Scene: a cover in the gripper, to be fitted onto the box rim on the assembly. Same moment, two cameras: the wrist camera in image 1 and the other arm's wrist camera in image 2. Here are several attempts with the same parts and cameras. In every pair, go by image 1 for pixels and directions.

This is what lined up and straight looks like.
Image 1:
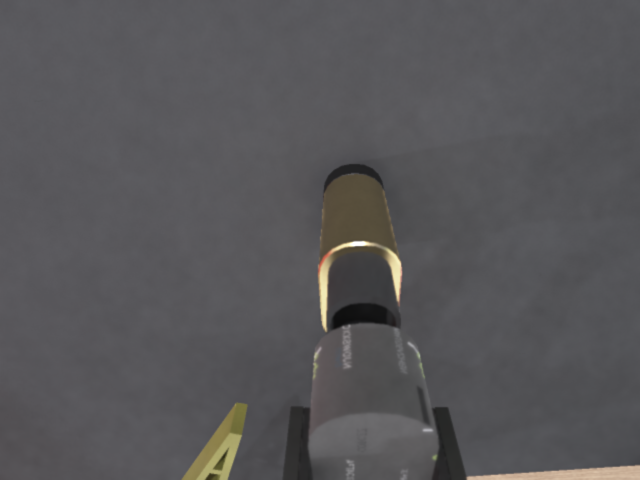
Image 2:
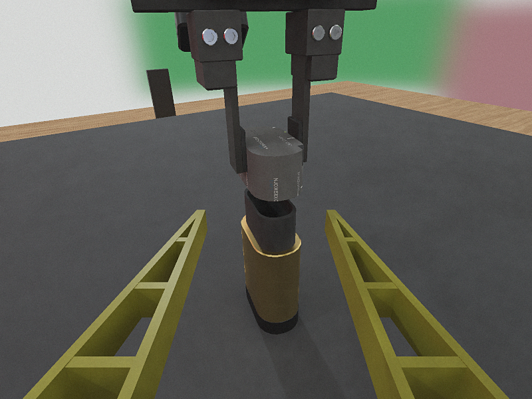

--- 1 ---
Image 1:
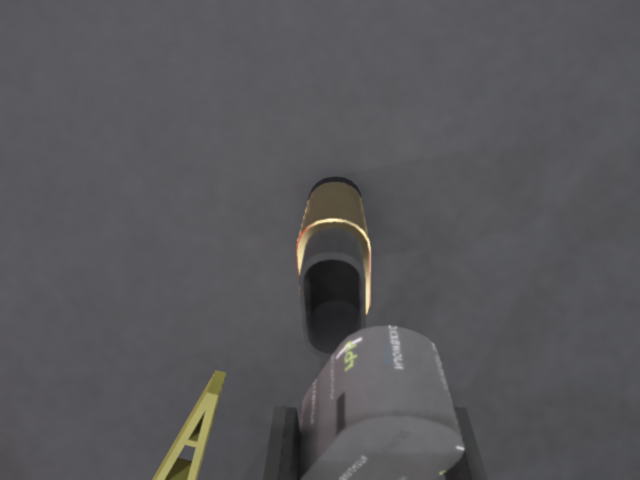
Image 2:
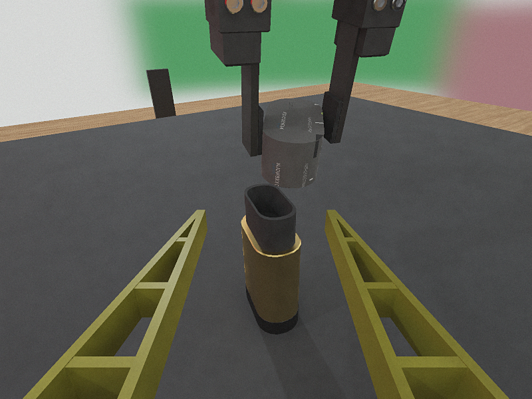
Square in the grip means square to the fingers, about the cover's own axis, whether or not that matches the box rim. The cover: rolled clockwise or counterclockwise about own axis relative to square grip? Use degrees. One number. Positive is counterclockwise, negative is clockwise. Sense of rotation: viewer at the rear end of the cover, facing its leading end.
-26
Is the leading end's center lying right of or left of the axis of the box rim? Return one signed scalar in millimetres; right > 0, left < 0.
9.1
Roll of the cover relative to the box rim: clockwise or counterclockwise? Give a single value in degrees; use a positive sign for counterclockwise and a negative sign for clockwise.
-26
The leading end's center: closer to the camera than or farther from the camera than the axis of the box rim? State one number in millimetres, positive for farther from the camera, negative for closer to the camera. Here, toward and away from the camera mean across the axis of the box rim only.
7.3
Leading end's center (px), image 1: [366, 383]
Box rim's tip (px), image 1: [333, 309]
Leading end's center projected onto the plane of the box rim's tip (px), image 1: [361, 327]
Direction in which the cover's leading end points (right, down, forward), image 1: [0.04, -0.56, 0.83]

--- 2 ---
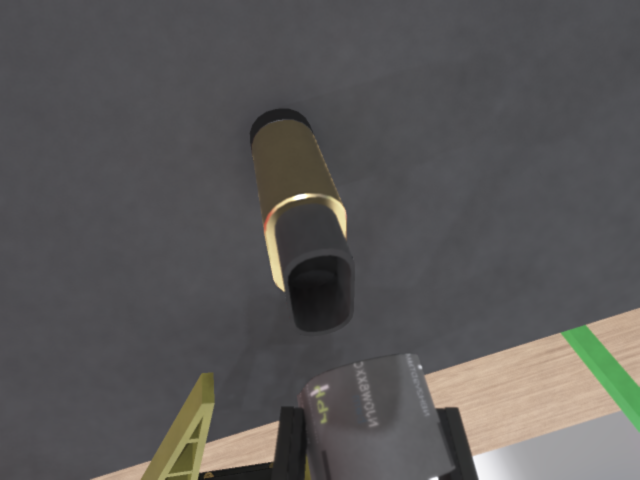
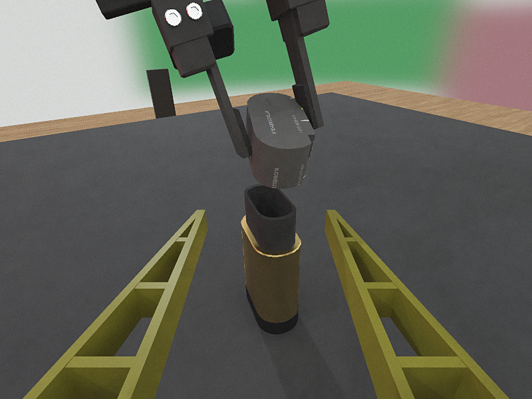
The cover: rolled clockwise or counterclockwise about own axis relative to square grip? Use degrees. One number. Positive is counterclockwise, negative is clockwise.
-15
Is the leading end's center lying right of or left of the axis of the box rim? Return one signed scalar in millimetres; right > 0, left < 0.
2.3
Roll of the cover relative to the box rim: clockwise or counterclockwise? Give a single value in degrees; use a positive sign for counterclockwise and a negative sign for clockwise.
-9
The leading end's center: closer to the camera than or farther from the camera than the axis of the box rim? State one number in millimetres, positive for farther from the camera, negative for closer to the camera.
2.8
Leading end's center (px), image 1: [351, 378]
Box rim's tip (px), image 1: [321, 297]
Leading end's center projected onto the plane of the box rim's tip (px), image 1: [329, 300]
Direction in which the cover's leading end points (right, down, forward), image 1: [-0.21, -0.85, 0.48]
